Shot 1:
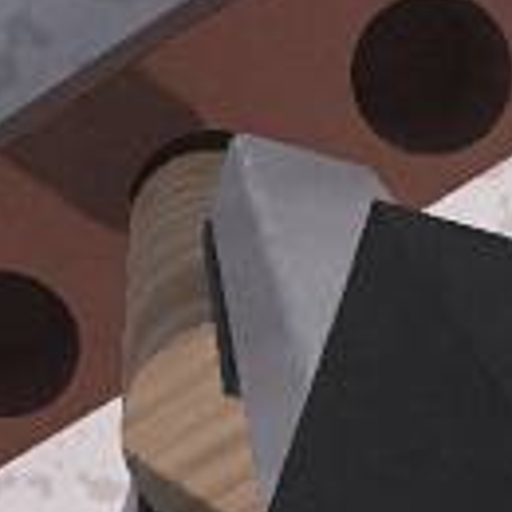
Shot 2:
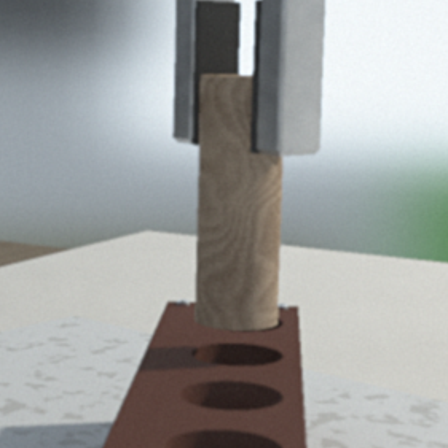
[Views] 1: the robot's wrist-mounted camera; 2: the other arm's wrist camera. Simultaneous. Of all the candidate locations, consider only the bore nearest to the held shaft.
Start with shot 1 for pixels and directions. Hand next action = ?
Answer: It's lined up and straight, so slide it straight in.
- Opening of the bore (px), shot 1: [211, 211]
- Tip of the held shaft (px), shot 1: [209, 228]
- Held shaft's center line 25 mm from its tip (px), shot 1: [220, 284]
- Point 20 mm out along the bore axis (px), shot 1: [219, 251]
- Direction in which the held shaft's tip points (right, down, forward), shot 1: [-0.01, -0.35, 0.94]
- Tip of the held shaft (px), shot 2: [235, 320]
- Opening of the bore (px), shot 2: [237, 354]
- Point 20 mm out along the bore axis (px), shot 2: [239, 282]
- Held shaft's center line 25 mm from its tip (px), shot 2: [238, 230]
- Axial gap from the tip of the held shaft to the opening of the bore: 10 mm
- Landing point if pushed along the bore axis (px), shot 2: [234, 354]
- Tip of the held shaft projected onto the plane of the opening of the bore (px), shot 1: [206, 211]
